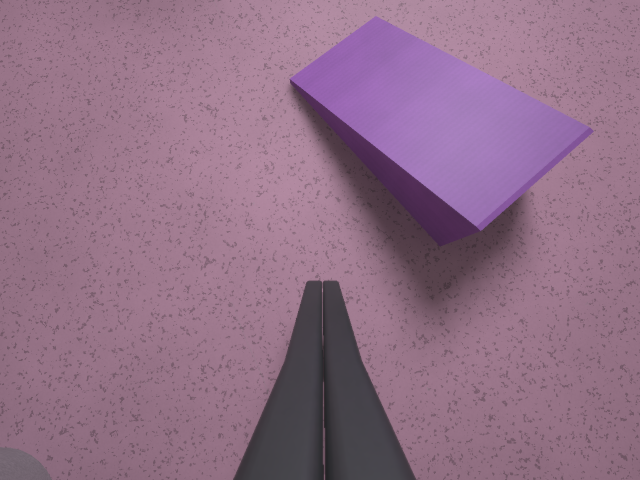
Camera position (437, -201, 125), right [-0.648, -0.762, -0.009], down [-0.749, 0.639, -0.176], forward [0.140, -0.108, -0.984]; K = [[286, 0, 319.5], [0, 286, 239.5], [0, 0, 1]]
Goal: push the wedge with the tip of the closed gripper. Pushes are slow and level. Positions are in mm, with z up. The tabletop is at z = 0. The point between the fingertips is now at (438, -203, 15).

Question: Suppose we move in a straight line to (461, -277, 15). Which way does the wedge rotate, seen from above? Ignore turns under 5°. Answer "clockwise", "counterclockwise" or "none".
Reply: clockwise

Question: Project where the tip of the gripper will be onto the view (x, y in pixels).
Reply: (422, 125)

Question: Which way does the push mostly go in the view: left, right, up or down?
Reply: up

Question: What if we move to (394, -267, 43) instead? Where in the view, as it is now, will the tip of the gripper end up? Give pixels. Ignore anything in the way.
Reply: (596, 254)
